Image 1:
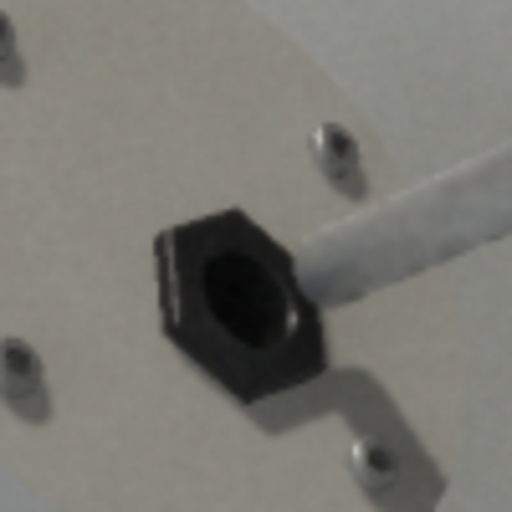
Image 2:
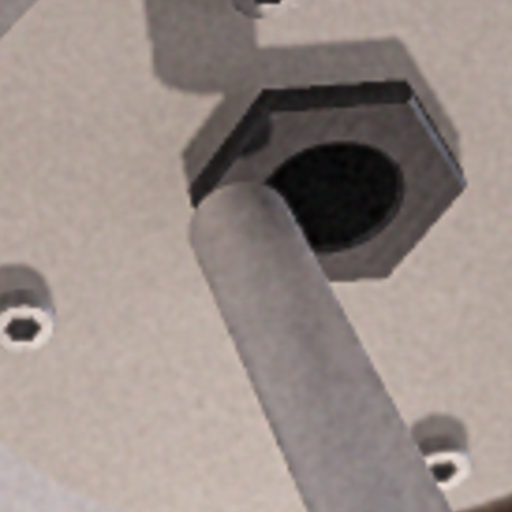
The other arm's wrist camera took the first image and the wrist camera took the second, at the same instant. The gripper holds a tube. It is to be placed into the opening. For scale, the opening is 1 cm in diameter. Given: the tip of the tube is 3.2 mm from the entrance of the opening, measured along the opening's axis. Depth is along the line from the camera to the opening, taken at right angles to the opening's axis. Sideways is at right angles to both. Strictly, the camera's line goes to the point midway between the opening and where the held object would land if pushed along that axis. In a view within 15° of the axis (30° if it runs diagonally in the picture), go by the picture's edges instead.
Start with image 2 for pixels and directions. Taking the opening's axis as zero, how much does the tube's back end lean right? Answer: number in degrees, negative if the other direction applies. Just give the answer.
+6

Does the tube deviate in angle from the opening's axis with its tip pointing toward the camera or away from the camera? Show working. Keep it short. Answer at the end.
If it were straight, the tube would be seen about 42° from end-on
It's seen about 33° from end-on
Its back end leans 42 - 33 = 9° toward the camera, so its tip points away from the camera
Final answer: Away

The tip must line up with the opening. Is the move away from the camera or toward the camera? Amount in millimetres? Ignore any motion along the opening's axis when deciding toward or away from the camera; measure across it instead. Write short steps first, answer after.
Image 2: tip at (239, 227), opening at (330, 199)
Image 1: tip at (324, 271), opening at (249, 297)
Let g be the gap along the axis, d the offset away from image 2's camera, and s the offset to the right in image 2
s ≈ -6.8 mm
In image 2 it looks 0.0 mm out along the axis: 0.66 g + 0.75 d + 0.03 s = 0.0
In image 1 it looks 2.2 mm across the axis (down is positive): -1.0 d + 0.06 s = 2.2
Solving: g = 3.3 mm, d = -2.6 mm
Final answer: Away, 2.6 mm

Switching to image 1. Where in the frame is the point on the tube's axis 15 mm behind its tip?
(430, 223)

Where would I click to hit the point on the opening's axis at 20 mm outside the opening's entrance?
(383, 195)

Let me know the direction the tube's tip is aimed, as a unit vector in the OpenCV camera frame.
[-0.65, 0.22, 0.73]

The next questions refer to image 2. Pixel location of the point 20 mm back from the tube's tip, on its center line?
(315, 383)

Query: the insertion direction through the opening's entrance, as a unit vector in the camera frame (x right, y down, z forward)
[-0.02, -0.66, 0.75]

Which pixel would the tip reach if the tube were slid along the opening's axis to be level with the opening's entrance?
(231, 198)

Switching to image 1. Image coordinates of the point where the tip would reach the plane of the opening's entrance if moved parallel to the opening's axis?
(302, 287)

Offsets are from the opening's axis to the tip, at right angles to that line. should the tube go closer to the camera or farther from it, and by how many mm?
closer to the camera, 7.0 mm

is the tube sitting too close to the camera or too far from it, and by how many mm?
too far from the camera, 7.0 mm
